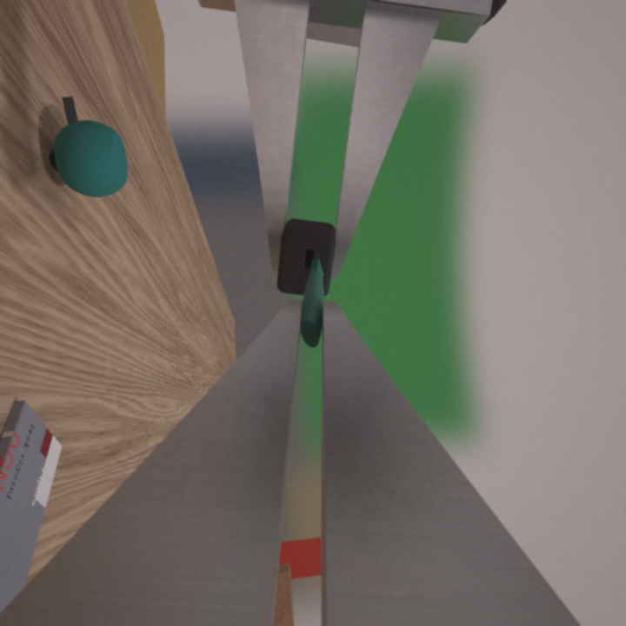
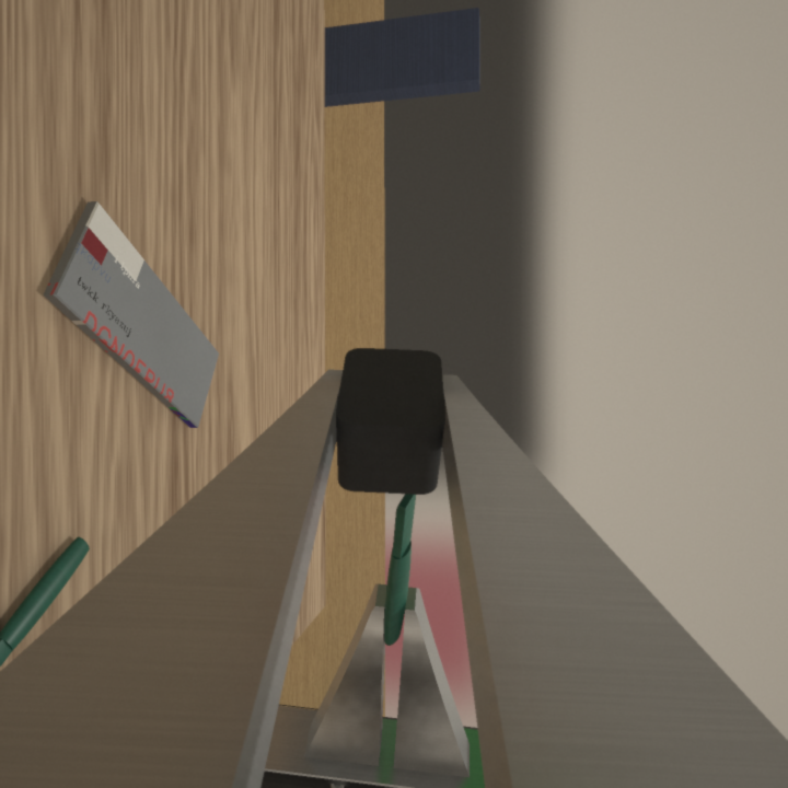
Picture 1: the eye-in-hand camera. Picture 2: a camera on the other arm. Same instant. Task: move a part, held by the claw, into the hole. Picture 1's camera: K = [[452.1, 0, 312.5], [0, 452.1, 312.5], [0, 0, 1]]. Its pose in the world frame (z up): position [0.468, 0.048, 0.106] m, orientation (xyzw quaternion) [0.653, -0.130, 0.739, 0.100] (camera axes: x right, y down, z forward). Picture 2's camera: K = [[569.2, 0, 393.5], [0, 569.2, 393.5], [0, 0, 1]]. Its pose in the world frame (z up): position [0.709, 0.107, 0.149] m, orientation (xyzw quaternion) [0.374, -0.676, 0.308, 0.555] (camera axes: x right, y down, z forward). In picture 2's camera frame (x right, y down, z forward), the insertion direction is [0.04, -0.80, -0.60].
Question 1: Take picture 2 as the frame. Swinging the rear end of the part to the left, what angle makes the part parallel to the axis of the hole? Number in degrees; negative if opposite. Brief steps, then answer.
Tip at (406, 498)
50 mm back along its center line: (393, 622)
If it were straight, that would be at (397, 622)
The difference has a component of 3.3 px to the left
At about 3.61 px/mm, that's 3.3 / 3.61 = 0.9 mm
Its rear end leans asin(0.9 / 50) = 1° that way, so its tip points to the right
So: -1
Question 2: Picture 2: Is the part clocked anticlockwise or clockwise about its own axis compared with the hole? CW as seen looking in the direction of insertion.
Anticlockwise
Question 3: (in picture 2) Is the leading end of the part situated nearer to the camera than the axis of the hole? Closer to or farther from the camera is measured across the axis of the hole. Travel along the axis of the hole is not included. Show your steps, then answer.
Picture 2: tip at (406, 498), hole at (393, 463)
Picture 1: tip at (318, 265), hole at (309, 259)
Let g be the gap along the axis, d the offset away from picture 2's camera, and s the offset to the right in picture 2
s ≈ 3.4 mm
In picture 2 it looks 7.8 mm out along the axis: 0.72 g - 0.69 d + 0.01 s = 7.8
In picture 1 it looks 1.9 mm out along the axis: 0.28 g + 0.96 d - 0.03 s = 1.9
Solving: g = 10.0 mm, d = -0.8 mm
So: Yes
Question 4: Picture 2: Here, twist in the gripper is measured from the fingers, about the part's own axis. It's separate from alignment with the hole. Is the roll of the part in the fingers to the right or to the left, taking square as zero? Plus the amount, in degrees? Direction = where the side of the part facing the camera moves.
Left, 20°
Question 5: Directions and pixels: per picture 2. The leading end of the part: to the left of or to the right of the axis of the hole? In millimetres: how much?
Right, 3.4 mm
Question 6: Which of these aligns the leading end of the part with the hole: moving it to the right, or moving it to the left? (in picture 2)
Left
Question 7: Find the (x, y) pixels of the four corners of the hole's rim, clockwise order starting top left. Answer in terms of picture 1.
(306, 249), (314, 250), (312, 268), (303, 267)
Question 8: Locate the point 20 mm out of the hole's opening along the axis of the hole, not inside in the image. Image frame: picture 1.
(307, 276)
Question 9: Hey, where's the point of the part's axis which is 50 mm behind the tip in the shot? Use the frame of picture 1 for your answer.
(311, 324)
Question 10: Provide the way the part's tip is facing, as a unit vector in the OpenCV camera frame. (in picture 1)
[0.04, -0.39, 0.92]
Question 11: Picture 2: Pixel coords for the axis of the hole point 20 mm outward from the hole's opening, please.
(390, 524)
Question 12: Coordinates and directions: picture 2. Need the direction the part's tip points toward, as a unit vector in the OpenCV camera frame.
[0.06, -0.80, -0.60]
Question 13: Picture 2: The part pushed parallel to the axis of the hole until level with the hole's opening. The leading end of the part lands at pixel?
(409, 466)
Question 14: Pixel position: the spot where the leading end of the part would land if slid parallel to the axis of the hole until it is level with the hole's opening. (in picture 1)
(318, 258)
